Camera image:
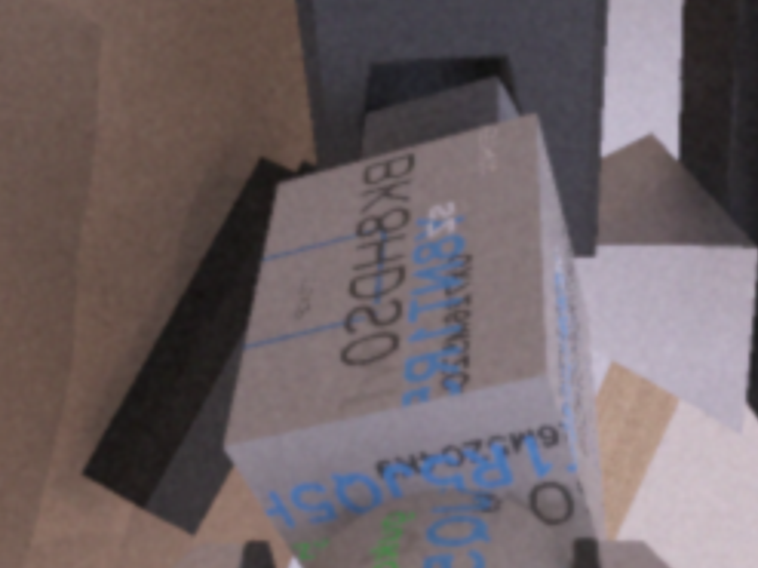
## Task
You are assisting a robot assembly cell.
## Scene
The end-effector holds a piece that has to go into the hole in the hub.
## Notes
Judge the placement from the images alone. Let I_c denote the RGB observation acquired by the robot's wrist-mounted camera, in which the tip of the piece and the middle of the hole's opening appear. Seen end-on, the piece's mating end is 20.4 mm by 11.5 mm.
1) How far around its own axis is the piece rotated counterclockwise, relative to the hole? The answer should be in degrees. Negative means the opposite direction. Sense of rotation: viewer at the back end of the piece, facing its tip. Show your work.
Across its tip, its midline runs from x=368, y=163 to x=529, y=118
Matched to the hole, that would run from x=363, y=142 to x=531, y=140
So it's rolled about 15° counterclockwise
=> 15

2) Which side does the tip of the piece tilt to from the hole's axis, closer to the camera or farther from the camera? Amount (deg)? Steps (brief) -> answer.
Tip at x=447, y=141
50 mm back along its center line: x=432, y=448
If it were straight, that would be at x=504, y=378
The difference has a component of 55.4 px farther from the camera
At about 10.17 px/mm, that's 55.4 / 10.17 = 5.4 mm
Its back end leans asin(5.4 / 50) = 6° that way, so its tip points closer to the camera
=> 6° closer

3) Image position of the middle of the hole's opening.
x=441, y=116

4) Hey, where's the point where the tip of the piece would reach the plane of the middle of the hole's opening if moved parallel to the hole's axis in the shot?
x=441, y=115
